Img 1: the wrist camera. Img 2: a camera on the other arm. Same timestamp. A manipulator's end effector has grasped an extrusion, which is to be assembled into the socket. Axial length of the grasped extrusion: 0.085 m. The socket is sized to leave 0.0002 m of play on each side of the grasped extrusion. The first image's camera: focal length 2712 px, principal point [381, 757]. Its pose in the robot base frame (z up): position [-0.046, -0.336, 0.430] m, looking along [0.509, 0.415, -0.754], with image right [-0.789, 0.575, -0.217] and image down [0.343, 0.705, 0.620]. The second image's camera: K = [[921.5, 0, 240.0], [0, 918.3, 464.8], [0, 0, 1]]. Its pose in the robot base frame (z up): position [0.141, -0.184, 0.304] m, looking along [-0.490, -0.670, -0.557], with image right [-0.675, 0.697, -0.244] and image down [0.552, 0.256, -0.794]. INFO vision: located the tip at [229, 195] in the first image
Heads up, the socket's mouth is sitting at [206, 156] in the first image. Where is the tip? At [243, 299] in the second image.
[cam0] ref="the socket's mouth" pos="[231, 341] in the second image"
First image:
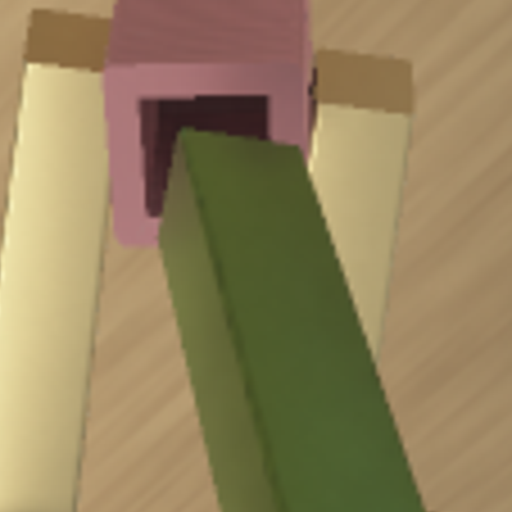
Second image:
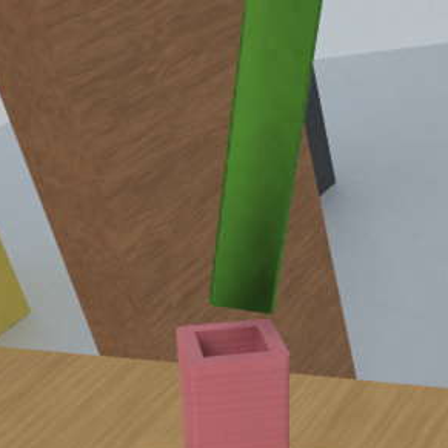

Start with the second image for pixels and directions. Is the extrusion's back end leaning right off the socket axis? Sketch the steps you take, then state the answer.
Tip at [243, 299]
30 mm back along its center line: [271, 93]
If it were straight, that would be at [237, 92]
The difference has a component of 33.5 px right
At about 7.23 px/mm, that's 33.5 / 7.23 = 4.6 mm
Its back end leans asin(4.6 / 30) = 9° that way, so its tip points left
=> Yes
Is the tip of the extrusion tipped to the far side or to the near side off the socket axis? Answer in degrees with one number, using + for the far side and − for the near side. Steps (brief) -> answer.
If it were straight, the extrusion would be seen about 69° from end-on
It's seen about 71° from end-on
Its back end leans 71 - 69 = 2° to the far side, so its tip points to the near side
=> -2
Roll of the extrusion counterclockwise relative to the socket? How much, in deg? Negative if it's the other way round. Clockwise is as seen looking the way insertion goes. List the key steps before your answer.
Across its tip, its midline runs from [210, 294] to [275, 303]
Matched to the socket, that would run from [211, 297] to [274, 301]
So it's rolled about 14° clockwise
=> -14
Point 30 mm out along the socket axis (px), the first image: [190, 338]
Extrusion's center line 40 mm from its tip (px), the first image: [303, 456]
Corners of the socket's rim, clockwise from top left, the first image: [137, 97], [269, 95], [273, 214], [146, 217]
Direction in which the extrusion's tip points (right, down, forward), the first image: [-0.17, -0.60, 0.78]
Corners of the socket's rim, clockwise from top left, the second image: [194, 331], [257, 325], [270, 351], [203, 357]
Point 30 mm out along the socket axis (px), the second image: [224, 145]
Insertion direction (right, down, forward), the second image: [0.02, 0.86, 0.51]
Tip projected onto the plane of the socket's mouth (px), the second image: [244, 340]
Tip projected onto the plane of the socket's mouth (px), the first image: [232, 157]
